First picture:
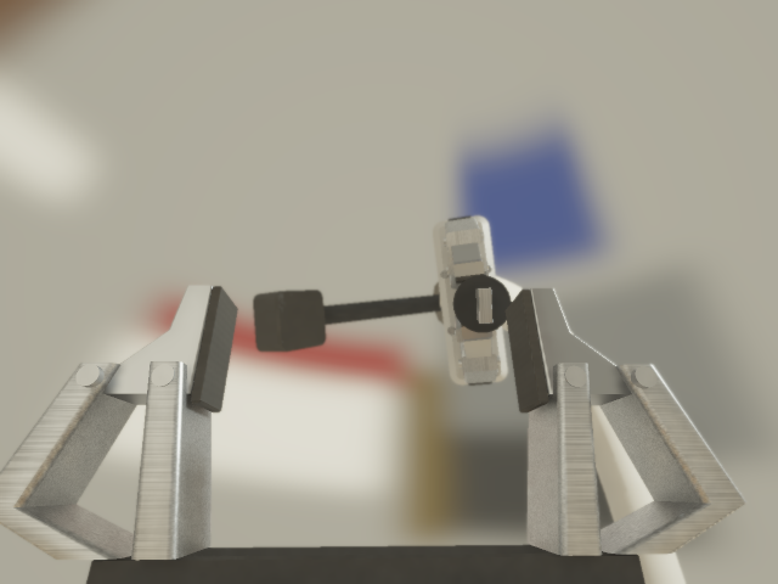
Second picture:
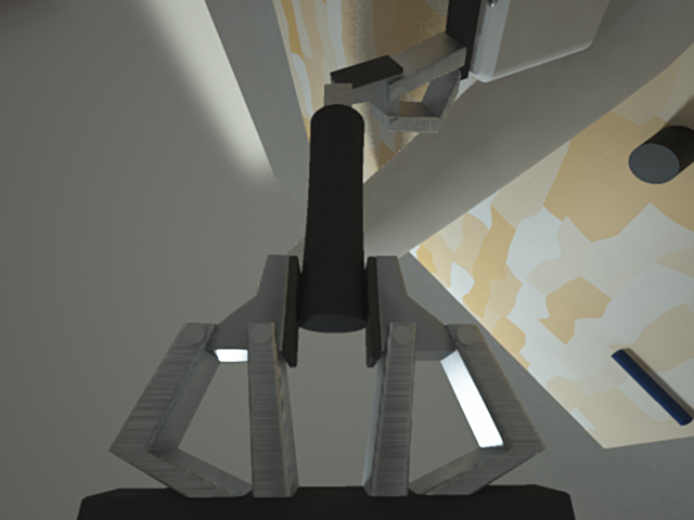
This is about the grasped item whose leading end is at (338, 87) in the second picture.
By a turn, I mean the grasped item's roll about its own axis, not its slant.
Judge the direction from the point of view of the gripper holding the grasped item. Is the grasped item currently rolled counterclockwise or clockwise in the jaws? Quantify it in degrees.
Counterclockwise, 4.8 degrees
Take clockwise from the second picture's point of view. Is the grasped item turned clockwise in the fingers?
No
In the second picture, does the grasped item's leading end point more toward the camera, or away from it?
Away
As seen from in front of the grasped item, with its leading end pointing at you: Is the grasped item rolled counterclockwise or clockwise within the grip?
Clockwise
